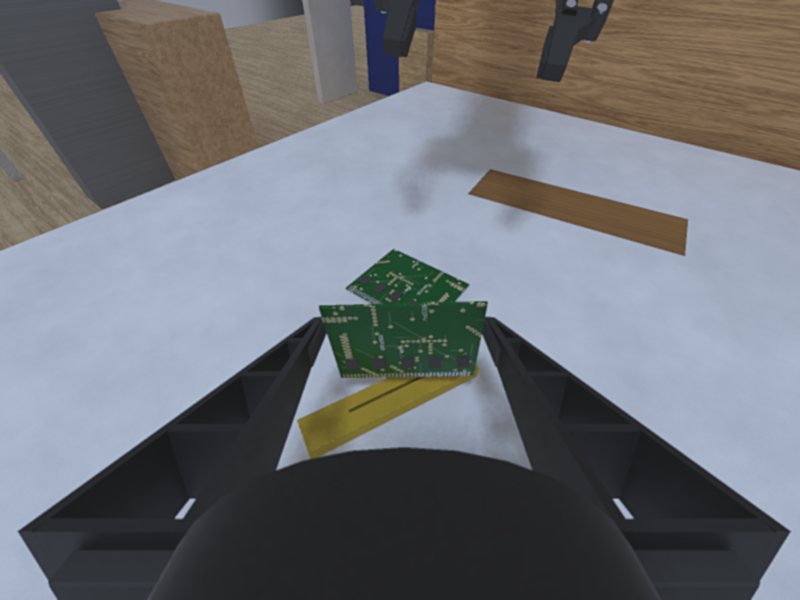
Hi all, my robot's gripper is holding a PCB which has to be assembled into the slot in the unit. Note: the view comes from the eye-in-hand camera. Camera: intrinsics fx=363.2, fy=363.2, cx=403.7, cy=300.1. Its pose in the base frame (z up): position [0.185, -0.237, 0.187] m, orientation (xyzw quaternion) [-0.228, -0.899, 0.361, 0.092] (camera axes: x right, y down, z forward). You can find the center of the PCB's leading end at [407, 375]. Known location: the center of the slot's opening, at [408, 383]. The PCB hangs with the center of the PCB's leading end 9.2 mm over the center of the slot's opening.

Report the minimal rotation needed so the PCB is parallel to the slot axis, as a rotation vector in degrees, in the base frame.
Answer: [0, -3, 0]
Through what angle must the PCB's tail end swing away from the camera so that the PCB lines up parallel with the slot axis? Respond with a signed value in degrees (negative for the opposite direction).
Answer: 1.5
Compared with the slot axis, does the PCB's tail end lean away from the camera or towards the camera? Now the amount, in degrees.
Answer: Towards, 1.5 degrees
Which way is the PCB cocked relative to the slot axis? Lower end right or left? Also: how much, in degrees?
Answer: Right, 2.1 degrees
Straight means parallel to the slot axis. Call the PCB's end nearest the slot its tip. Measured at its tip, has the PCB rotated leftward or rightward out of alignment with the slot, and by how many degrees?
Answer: Rightward, 2.1°
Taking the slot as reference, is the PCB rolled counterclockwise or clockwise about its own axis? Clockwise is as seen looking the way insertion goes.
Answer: Clockwise
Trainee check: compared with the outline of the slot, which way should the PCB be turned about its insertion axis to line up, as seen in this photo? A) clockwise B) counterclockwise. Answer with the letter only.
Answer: B
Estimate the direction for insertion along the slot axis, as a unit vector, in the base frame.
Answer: [0.00, 0.00, -1.00]
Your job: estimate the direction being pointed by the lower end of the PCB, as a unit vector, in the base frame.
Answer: [-0.05, 0.00, -1.00]
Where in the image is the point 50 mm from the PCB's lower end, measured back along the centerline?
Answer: [403, 315]
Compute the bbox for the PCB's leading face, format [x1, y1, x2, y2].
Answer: [343, 373, 471, 378]
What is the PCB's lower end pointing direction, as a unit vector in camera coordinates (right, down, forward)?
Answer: [0.04, 0.67, 0.74]
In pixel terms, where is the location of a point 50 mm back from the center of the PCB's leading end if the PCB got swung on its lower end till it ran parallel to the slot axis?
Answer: [407, 313]
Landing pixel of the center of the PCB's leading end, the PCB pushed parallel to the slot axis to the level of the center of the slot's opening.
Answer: [407, 384]
